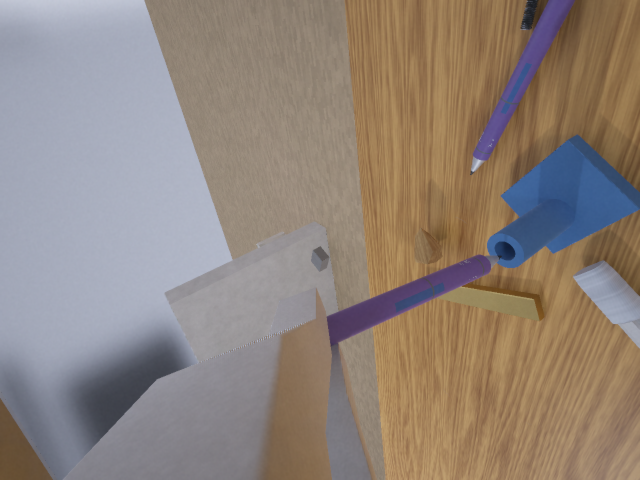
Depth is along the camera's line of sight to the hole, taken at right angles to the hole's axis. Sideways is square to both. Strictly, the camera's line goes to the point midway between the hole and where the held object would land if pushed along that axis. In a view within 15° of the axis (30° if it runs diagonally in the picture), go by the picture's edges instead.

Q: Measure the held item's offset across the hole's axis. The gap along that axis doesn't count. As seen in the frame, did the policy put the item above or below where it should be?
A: Below
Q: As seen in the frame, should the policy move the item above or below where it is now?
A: Above
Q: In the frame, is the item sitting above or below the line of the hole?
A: Below
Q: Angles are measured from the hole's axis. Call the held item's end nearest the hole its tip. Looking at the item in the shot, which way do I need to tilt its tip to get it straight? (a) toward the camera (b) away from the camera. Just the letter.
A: a
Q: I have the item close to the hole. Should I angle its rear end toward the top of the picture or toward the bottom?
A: Bottom
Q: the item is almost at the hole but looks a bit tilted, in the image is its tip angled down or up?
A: its tip is angled down.
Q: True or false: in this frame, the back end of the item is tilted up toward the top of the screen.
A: True
